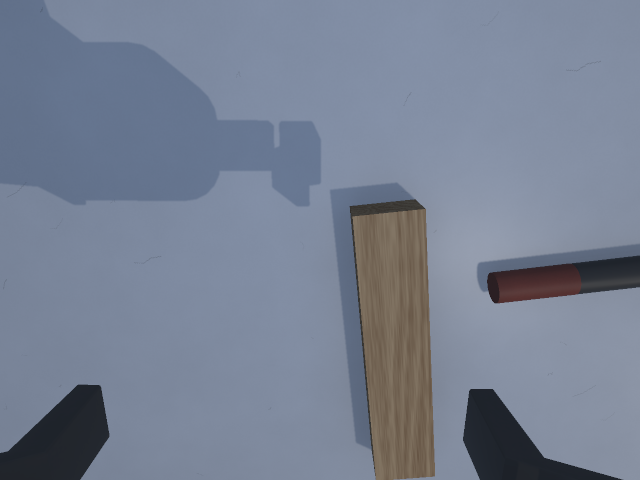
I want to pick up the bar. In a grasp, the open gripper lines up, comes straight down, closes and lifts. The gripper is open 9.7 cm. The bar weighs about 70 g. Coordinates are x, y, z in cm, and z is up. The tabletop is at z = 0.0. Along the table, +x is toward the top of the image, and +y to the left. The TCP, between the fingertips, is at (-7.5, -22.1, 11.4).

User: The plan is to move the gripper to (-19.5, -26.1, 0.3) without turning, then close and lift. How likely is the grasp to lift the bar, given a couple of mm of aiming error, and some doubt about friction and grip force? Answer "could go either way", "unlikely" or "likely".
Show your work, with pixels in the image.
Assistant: Open fingertips: (292, 452) and (451, 454)
Their height above the table: 0.3 cm
Way in: clear.
The fingers overlap it by 1.9 cm from their tips.
Width at the pads: 3.3 cm
Once gripped, the pads press on it head-on.
Weight: about 70 g
Center of mass: (394, 347), 7.5 cm horizontally from the middle of where it's gripped
The pads can hold that.
Answer: likely
